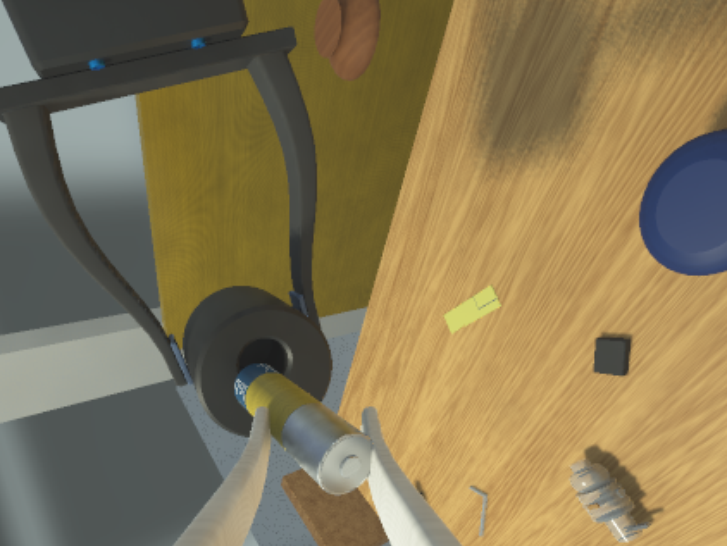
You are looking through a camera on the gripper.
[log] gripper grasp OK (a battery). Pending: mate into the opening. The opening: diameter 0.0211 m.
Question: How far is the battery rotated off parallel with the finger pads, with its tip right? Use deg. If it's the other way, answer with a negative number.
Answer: -29
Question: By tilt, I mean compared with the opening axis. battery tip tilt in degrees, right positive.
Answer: -7
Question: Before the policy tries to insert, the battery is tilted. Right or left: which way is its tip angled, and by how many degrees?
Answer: Left, 7 degrees
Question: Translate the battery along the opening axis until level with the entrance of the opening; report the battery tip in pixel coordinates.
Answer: [248, 374]
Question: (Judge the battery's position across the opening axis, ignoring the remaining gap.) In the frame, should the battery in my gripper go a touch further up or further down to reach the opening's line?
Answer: up
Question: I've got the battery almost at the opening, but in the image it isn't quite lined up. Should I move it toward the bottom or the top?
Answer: top
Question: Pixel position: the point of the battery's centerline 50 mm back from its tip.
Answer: [320, 440]
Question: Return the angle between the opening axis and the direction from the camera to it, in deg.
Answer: 24 degrees
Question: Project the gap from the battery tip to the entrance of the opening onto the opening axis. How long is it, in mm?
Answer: 12 mm
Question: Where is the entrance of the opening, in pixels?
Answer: [265, 363]
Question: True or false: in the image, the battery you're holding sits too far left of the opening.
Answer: True
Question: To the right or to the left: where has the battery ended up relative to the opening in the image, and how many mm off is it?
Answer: To the left, 7 mm
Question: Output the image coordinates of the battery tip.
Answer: [256, 385]
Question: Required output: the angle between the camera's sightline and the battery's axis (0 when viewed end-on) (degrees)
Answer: 29 degrees
